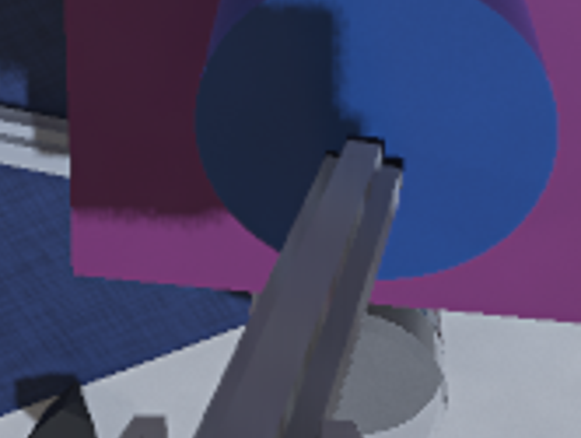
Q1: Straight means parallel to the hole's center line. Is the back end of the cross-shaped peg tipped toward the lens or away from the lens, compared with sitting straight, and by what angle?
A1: Toward the lens, 12°
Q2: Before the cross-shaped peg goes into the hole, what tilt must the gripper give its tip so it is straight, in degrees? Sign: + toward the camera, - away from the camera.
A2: +12°
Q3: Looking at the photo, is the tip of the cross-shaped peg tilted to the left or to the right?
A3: To the right.
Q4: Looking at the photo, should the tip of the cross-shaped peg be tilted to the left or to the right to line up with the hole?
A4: To the left.
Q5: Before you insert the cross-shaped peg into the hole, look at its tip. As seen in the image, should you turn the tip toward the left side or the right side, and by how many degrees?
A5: The left side, 10 degrees
